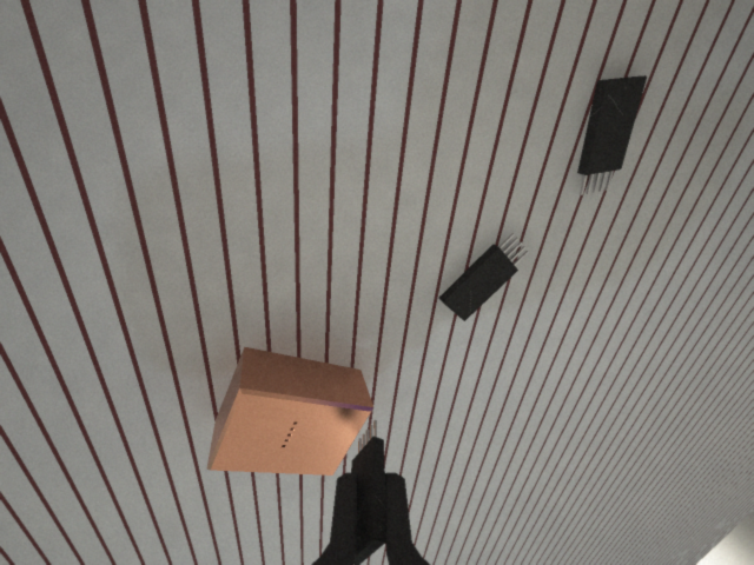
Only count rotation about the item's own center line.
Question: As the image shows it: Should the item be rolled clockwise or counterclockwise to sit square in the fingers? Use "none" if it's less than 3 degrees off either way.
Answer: Counterclockwise
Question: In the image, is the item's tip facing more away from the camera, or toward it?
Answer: Away
